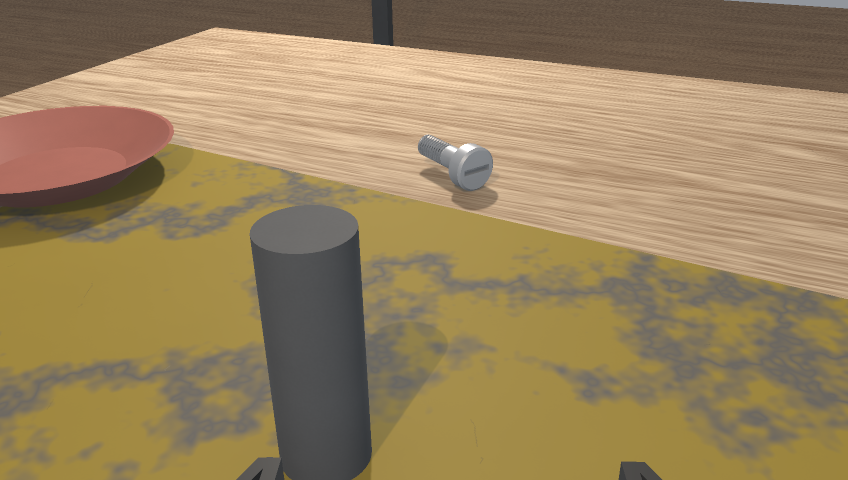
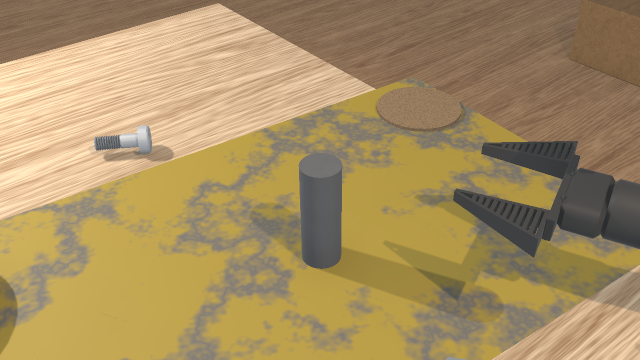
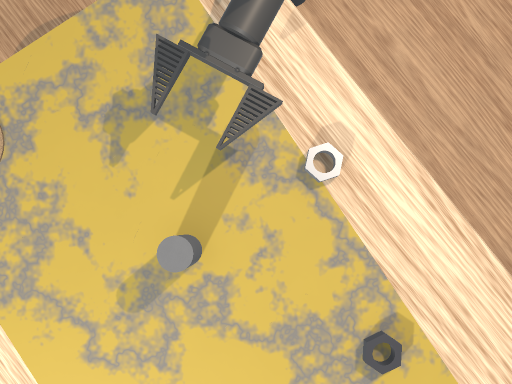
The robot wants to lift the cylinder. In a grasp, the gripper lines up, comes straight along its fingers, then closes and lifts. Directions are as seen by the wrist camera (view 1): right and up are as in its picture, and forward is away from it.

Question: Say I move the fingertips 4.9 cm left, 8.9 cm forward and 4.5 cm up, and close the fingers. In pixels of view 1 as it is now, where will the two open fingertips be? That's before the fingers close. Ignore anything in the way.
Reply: [179, 247] and [391, 248]

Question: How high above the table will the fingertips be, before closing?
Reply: 9.8 cm

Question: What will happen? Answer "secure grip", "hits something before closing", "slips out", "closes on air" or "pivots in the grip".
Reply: slips out
